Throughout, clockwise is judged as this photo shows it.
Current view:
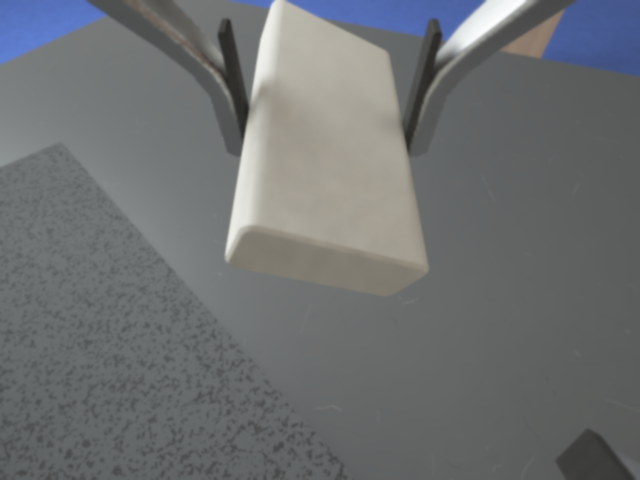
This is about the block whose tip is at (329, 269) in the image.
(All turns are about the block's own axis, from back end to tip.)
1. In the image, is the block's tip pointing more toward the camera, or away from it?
Toward

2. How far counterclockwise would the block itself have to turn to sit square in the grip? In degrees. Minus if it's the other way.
25
